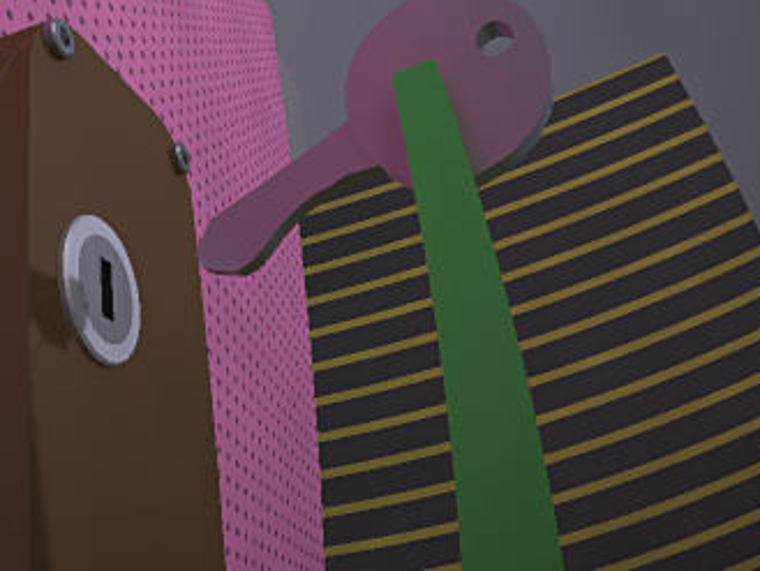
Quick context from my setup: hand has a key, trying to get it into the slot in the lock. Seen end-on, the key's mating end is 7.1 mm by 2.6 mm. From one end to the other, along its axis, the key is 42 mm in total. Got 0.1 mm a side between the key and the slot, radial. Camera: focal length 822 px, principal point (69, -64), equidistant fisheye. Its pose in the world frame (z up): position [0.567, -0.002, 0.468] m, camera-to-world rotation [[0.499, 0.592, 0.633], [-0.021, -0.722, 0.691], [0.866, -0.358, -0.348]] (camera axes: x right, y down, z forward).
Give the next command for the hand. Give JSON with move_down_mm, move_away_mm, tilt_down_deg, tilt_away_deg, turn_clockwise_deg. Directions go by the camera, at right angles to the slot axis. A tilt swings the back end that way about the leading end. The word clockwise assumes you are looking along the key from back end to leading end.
{"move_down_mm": 0.3, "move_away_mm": 0.8, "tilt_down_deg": 19, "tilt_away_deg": -2, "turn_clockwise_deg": 0}
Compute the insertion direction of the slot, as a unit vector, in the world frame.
[0.00, 0.00, -1.00]
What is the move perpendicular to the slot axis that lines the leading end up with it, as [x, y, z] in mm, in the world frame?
[0.8, 0.0, 0.0]
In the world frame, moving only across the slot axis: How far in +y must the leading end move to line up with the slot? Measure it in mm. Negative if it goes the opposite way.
0.0
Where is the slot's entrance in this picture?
(106, 289)
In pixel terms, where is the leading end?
(205, 263)
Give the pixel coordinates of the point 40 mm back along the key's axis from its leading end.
(511, 34)
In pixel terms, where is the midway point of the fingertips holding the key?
(419, 84)
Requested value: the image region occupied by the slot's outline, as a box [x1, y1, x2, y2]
[99, 255, 113, 322]
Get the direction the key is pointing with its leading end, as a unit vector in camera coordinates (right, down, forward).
[-0.76, 0.62, 0.17]
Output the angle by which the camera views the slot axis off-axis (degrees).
65°
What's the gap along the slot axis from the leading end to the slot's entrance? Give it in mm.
12.3 mm
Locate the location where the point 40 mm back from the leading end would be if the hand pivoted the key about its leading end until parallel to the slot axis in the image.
(572, 146)
